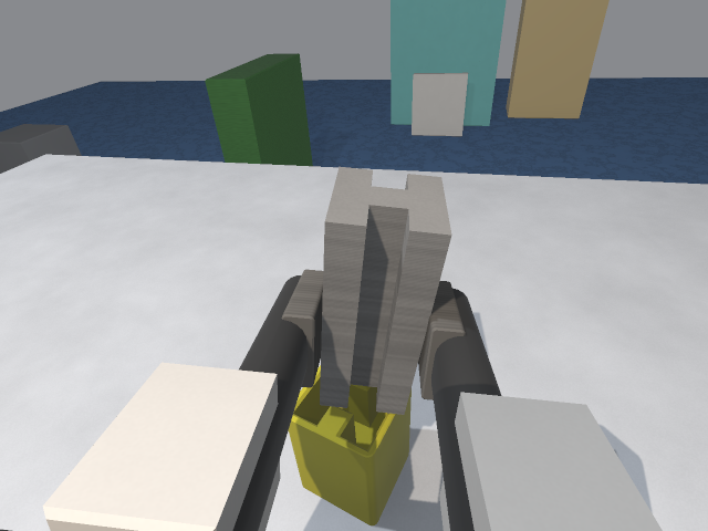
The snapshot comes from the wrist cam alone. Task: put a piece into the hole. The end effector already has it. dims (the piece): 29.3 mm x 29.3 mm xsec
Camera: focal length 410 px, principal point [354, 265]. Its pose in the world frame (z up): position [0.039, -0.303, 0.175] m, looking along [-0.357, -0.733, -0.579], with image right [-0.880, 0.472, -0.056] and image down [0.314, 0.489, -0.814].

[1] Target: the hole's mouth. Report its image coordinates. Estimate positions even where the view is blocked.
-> [349, 396]

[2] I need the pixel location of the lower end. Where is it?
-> [364, 374]

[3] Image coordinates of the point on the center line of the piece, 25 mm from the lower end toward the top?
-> [370, 329]

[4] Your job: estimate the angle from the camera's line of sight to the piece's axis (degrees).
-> 37°

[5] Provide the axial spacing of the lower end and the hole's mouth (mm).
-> 4.2 mm

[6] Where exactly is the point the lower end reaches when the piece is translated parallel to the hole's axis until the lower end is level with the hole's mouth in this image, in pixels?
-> [365, 381]

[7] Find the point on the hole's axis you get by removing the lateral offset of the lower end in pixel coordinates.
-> [348, 388]

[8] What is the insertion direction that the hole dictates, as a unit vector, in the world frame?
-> [0.00, 0.00, -1.00]

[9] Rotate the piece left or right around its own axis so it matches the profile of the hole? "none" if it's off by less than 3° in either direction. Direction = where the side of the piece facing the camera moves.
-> Left

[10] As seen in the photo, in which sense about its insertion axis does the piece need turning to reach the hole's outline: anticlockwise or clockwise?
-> clockwise

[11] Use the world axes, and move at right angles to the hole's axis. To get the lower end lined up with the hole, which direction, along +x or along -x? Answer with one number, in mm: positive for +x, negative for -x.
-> +8.0

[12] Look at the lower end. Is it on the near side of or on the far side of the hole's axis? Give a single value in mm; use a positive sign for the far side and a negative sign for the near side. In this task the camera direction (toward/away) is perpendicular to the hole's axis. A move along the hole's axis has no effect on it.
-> +5.8

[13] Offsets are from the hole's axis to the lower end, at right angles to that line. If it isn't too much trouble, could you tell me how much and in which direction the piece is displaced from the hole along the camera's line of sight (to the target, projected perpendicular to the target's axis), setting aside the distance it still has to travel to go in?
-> 5.8 mm away from the camera

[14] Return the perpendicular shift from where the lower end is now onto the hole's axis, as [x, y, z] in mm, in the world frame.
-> [8.0, 2.7, 0.0]

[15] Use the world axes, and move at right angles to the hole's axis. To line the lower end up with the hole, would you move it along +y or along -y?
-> +y

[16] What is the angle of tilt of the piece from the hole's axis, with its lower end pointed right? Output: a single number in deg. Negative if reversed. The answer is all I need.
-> -7

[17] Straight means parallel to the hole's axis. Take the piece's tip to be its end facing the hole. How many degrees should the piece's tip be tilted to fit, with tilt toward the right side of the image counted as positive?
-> 7°

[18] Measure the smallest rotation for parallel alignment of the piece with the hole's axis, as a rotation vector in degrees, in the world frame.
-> [6, 5, 0]

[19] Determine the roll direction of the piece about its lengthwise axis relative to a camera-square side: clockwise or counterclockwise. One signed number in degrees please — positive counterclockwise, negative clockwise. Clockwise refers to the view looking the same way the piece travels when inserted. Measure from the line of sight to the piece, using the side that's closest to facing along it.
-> +3

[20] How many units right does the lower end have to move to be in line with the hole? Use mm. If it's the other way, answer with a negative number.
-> -6.1

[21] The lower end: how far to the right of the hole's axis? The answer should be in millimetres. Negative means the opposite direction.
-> +6.1

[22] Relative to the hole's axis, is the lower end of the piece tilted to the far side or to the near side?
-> Far side

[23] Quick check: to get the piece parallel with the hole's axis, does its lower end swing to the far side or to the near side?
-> Near side
